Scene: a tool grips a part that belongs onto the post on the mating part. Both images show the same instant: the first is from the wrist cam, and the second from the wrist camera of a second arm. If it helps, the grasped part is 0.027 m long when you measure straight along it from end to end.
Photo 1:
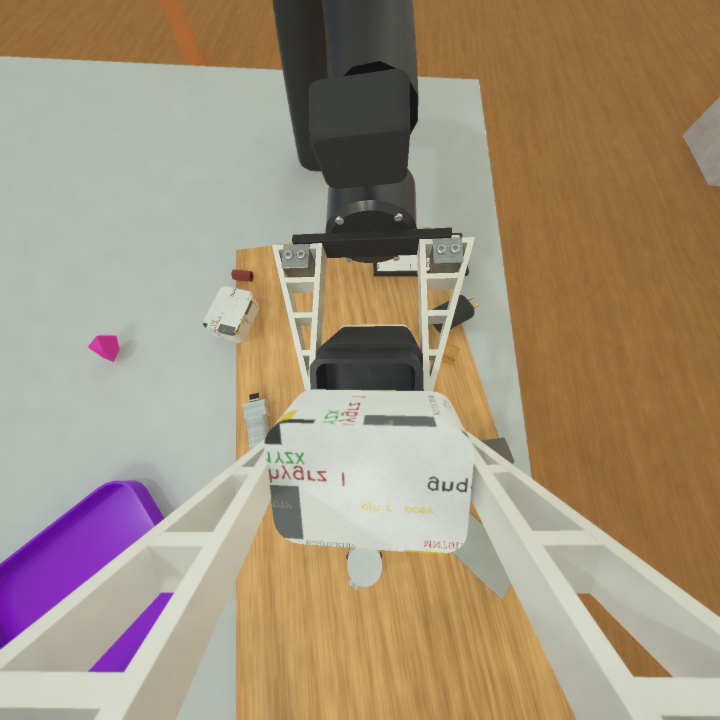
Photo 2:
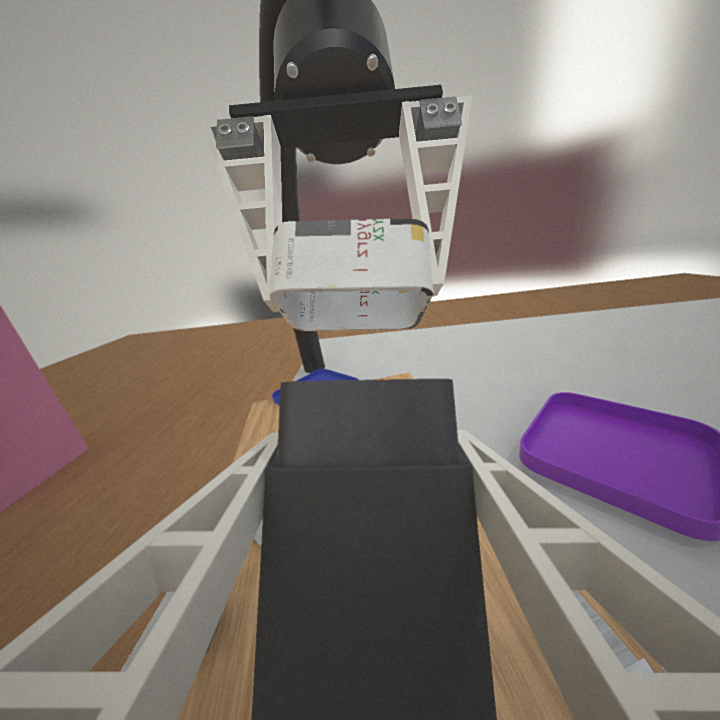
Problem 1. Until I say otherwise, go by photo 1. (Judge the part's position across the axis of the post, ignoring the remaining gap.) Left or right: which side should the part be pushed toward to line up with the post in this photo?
left
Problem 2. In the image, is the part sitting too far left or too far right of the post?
Right
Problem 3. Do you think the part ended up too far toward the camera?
No
